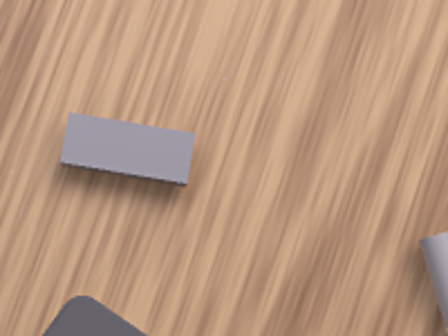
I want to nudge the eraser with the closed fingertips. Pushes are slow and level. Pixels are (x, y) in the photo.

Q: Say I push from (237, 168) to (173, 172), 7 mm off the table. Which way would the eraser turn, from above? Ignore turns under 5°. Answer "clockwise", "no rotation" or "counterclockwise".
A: clockwise

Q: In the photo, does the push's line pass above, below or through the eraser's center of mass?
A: Below it

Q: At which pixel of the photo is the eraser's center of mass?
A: (127, 149)

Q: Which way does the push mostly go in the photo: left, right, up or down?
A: left
